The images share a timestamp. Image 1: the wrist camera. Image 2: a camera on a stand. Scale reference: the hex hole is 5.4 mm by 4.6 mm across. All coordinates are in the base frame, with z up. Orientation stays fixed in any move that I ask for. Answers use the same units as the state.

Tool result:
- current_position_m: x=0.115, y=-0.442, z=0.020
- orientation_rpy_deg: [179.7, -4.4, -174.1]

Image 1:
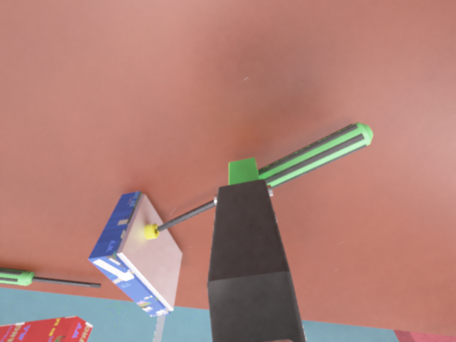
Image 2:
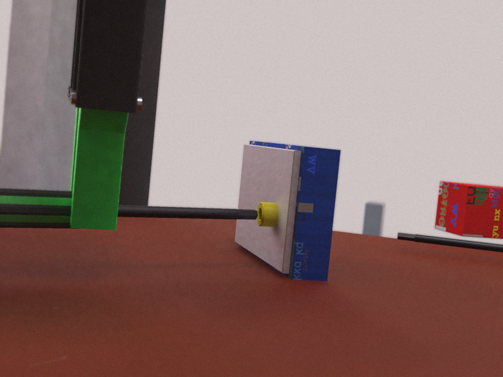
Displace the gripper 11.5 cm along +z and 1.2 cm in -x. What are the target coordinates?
x=0.103, y=-0.442, z=0.135
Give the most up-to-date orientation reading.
[179.7, -4.4, -174.1]
